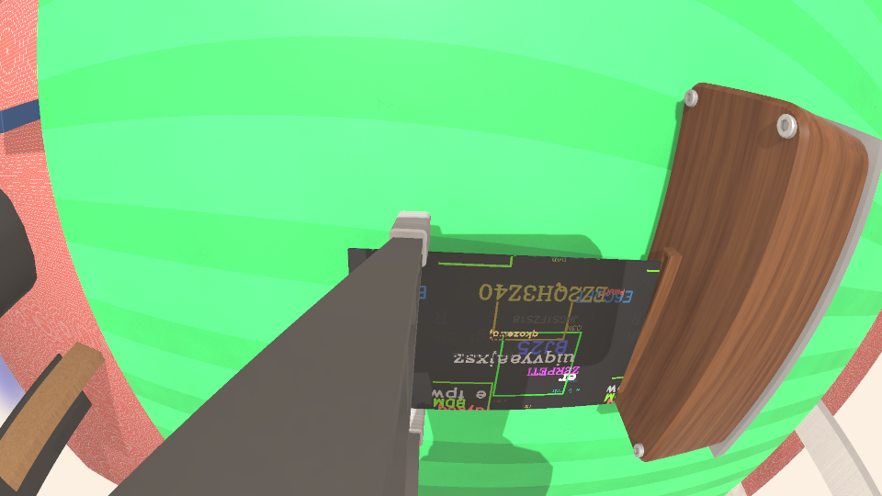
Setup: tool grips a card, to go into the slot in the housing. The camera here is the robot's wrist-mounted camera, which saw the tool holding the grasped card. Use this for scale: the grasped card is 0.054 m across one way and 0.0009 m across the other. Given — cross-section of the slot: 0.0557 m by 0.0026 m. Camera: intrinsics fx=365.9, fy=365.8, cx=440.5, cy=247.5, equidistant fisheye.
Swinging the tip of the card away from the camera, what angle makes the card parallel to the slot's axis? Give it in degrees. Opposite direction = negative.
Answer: 0
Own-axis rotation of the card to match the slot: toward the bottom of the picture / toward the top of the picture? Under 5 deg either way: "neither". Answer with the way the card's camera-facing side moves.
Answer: Down
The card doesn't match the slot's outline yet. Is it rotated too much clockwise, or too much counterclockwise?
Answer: It's rotated too much counterclockwise.
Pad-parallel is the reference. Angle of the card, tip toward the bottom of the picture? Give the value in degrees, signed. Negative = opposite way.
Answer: 0
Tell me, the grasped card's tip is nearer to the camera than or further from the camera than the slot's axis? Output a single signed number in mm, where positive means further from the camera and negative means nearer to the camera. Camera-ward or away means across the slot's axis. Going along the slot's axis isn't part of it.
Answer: -4.1
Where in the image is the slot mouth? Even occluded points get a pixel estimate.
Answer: (638, 329)
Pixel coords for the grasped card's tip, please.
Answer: (636, 340)
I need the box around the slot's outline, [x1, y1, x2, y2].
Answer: [611, 253, 668, 388]
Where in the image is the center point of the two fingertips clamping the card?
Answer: (413, 330)
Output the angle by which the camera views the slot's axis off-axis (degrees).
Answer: 58 deg
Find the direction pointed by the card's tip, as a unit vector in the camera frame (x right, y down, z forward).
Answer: [1.00, 0.04, 0.02]
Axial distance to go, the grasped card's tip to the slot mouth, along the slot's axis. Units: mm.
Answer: 3.2 mm
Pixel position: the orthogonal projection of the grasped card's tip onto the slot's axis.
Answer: (630, 329)
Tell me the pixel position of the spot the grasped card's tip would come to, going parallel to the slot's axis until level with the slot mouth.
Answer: (645, 339)
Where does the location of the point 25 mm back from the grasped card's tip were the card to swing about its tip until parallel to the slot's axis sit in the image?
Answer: (565, 343)
